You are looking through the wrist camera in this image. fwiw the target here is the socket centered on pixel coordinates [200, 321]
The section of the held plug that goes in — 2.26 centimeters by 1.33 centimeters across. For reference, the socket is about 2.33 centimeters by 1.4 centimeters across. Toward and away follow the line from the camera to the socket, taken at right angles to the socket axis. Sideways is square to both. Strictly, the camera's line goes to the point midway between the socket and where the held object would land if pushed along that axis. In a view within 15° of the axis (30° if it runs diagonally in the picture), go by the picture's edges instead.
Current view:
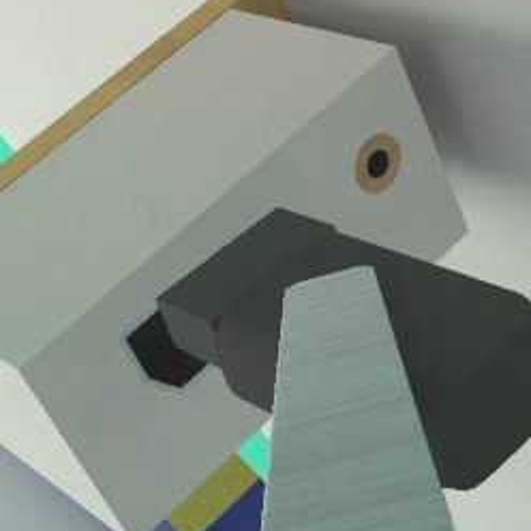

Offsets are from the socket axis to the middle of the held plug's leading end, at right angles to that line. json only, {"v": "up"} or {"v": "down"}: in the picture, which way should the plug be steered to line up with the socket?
{"v": "down"}

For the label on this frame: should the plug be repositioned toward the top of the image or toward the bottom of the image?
Bottom

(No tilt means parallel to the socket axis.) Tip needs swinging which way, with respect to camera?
Away from the camera.

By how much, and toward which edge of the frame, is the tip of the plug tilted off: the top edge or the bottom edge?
2° toward the bottom edge

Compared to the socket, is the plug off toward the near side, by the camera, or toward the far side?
Toward the near side, 12.6 mm.

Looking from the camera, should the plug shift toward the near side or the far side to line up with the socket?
Far side

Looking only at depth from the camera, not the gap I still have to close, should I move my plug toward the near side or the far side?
Toward the far side.

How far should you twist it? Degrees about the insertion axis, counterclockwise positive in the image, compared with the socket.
+7

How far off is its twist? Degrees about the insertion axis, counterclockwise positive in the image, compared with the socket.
-7
